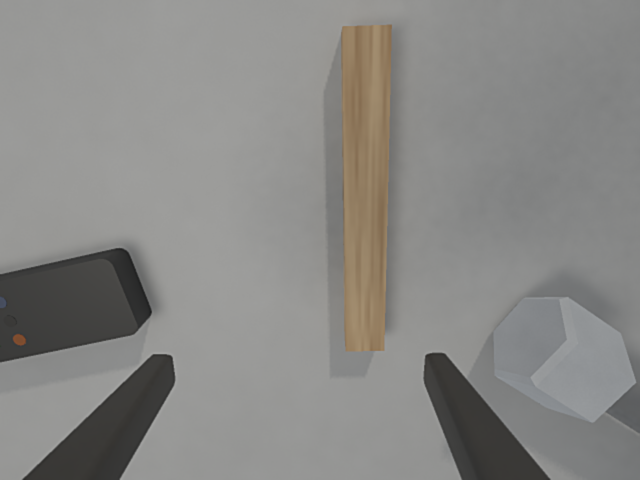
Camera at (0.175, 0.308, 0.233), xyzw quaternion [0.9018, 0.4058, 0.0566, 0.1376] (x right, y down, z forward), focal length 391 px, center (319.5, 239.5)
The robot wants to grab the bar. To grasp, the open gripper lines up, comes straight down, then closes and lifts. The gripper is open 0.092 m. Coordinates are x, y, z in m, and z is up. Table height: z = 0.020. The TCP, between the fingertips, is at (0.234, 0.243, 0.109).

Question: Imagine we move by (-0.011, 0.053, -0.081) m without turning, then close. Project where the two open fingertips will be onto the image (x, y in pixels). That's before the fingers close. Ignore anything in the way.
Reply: (280, 206) and (454, 205)

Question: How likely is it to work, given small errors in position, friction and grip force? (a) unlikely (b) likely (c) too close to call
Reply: b

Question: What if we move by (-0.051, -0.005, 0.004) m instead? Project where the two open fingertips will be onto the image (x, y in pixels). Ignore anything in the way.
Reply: (46, 286) and (321, 284)

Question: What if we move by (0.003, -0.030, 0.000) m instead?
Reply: (127, 416) and (366, 416)

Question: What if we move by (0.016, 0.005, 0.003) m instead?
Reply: (213, 395) and (464, 394)
